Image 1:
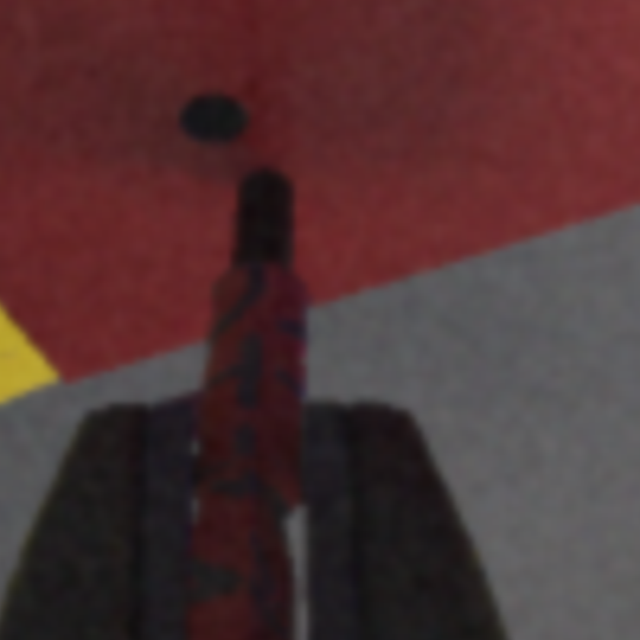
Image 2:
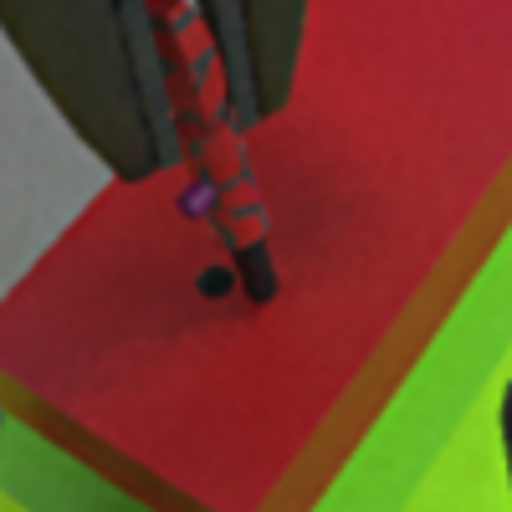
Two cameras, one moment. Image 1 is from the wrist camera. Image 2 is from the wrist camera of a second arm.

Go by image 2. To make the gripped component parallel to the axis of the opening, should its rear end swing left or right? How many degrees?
4.9° right
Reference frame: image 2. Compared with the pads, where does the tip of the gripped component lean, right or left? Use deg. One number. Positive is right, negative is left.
2.8
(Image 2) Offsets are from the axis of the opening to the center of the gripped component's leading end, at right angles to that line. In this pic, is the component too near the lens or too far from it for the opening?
Too near
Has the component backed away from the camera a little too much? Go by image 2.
No
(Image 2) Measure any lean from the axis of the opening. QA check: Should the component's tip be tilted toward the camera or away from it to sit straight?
The tip should be tilted 6.1° away from the camera.
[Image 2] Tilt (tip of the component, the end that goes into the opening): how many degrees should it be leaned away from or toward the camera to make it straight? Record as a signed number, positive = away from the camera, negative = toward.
6.1°
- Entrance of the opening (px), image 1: (213, 119)
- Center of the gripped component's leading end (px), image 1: (266, 189)
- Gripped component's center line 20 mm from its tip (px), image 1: (252, 419)
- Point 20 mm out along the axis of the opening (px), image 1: (209, 374)
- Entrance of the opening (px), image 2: (215, 281)
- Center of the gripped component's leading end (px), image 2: (262, 290)
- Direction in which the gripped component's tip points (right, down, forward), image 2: [0.22, 0.68, 0.70]
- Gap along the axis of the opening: 2 mm
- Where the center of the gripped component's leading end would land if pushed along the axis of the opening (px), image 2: (264, 297)
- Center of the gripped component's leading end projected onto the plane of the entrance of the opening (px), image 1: (266, 172)
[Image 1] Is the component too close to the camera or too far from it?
Too far
